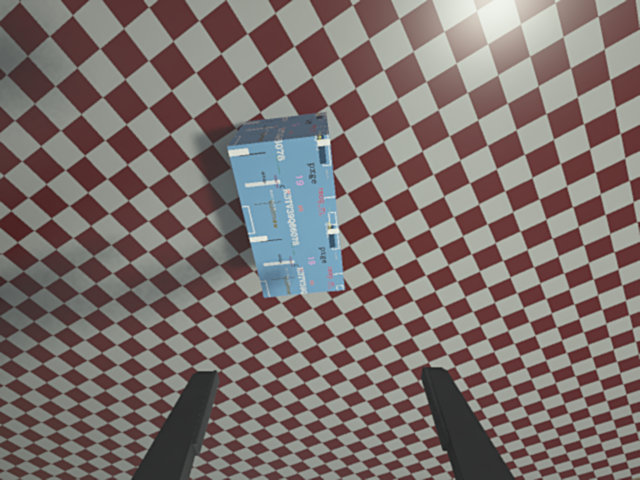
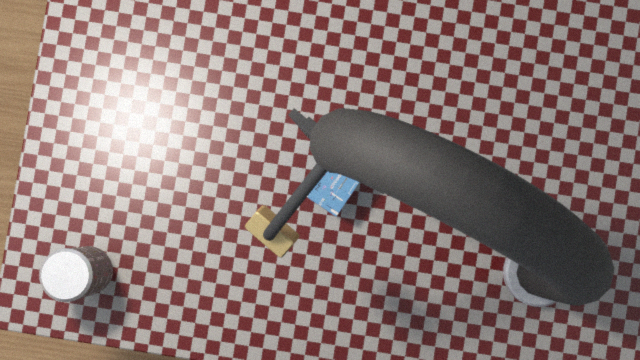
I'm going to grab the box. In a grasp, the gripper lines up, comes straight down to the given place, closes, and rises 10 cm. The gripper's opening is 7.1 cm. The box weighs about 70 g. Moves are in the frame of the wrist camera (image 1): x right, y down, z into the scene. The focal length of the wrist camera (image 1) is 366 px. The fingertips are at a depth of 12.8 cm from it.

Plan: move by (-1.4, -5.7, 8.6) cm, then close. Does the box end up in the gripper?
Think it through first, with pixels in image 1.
Open fingertips: (235, 223) and (356, 221)
Their height above the table: 4.9 cm
Way in: clear.
The fingers overlap it by 0.5 cm from their tips.
Width at the pads: 5.2 cm
Once gripped, the pads press on it about 5° from head-on.
Weight: about 70 g
Center of mass: (294, 205), 0.2 cm horizontally from the middle of where it's gripped
The pads can hold that.
Answer: Yes
